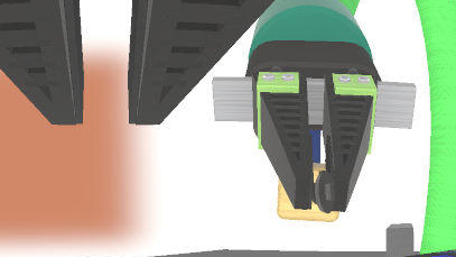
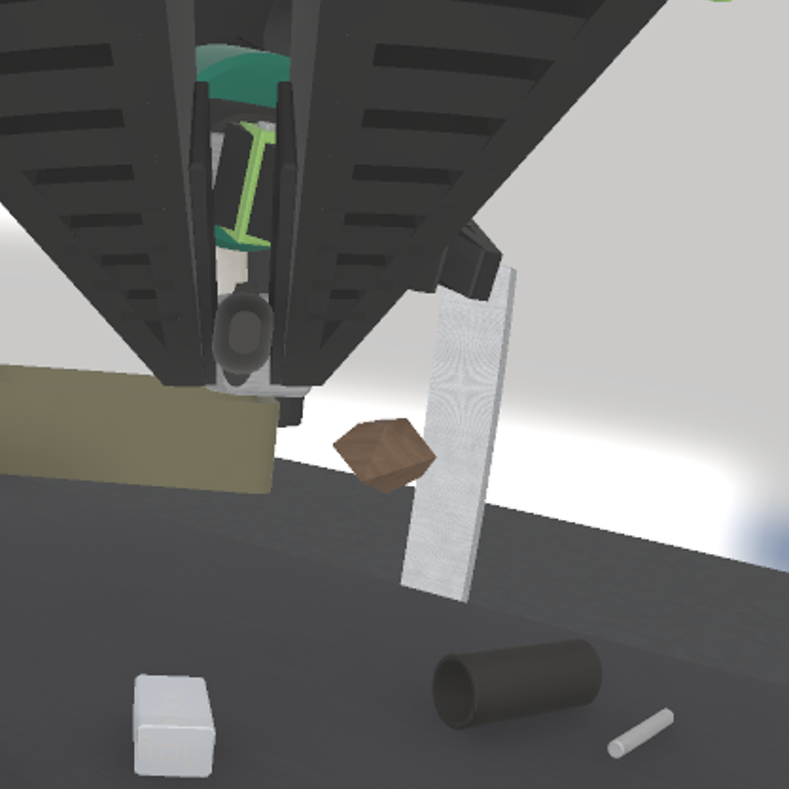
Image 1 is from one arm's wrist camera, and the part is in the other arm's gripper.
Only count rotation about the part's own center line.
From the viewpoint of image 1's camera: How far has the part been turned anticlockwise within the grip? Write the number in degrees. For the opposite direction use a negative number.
7

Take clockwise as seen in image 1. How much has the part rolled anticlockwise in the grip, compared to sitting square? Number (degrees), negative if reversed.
7

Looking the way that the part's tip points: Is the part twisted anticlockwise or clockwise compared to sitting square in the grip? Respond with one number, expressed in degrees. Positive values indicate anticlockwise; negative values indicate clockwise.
-7
